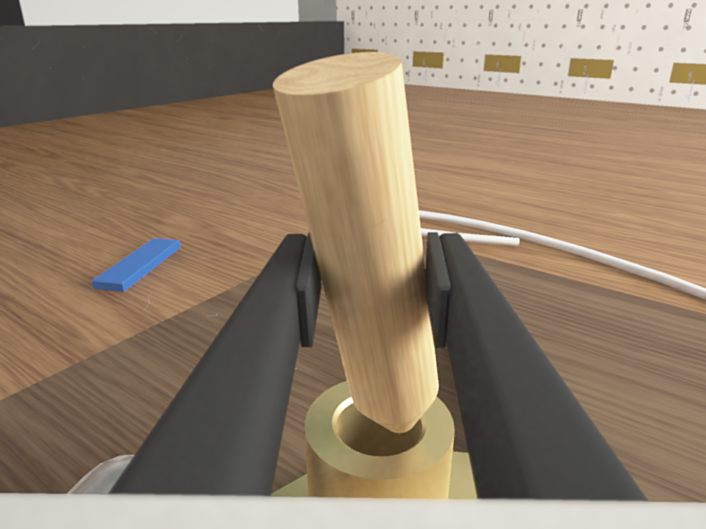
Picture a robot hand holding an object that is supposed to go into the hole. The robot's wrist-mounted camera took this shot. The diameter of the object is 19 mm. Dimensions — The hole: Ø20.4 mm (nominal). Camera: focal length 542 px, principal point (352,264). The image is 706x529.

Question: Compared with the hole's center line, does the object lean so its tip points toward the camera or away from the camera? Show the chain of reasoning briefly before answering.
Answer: If it were straight, the object would be seen about 49° from end-on
It's seen about 39° from end-on
Its rear end leans 49 - 39 = 10° toward the camera, so its tip points away from the camera
Answer: away
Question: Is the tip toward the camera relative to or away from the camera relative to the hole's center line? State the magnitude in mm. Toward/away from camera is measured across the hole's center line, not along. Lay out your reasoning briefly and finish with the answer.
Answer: Tip at (400,420), hole at (379,421)
Gap along the axis ≈ 3.2 mm
Pushed straight in, it lands at (399,431)
Its miss has a component of 9.0 px toward the camera
Scale that way ≈ 2.96 px/mm
Offset = 9.0 / 2.96 = 3.0 mm
Answer: 3.0 mm toward
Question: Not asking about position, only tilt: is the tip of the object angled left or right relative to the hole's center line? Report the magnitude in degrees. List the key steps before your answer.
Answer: Tip at (400,420)
50 mm back along its center line: (366,235)
If it were straight, that would be at (409,212)
The difference has a component of 41.7 px left
At about 5.51 px/mm, that's 41.7 / 5.51 = 7.6 mm
Its rear end leans asin(7.6 / 50) = 9° that way, so its tip points right
Answer: 9° right
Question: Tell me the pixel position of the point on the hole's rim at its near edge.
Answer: (377,453)
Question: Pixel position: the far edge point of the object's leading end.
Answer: (399,409)
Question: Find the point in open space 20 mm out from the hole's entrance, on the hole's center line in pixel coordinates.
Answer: (380,350)
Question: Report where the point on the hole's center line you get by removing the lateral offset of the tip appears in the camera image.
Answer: (379,410)
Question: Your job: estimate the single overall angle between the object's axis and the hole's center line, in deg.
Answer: 14
